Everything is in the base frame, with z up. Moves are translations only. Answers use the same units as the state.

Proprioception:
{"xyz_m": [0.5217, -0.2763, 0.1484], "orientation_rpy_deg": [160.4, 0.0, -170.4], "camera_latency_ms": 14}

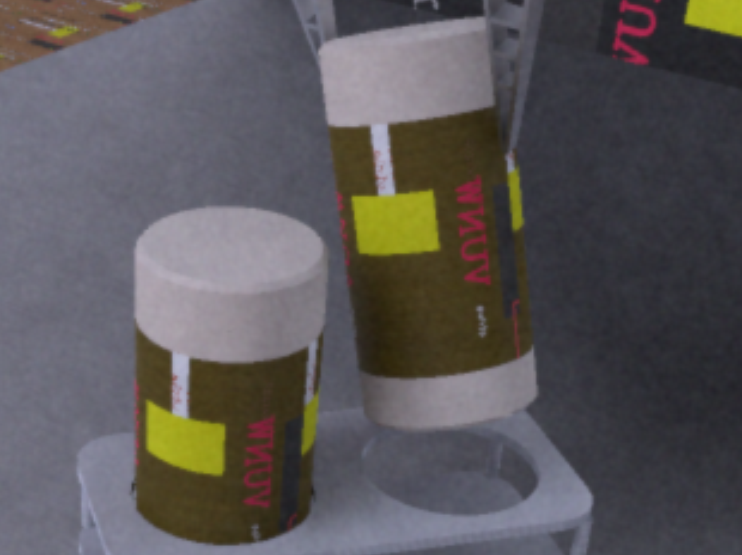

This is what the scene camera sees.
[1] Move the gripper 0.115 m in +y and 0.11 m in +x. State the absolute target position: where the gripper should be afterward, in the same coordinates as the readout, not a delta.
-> [0.6317, -0.1613, 0.1484]
